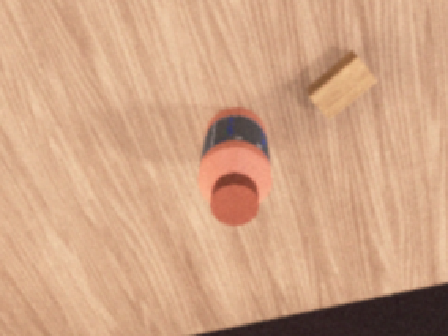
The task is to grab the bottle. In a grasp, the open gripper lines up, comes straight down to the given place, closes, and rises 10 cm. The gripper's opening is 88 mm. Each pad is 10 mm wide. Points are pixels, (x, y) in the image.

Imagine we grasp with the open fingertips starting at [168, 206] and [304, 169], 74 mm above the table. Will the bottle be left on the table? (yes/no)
no
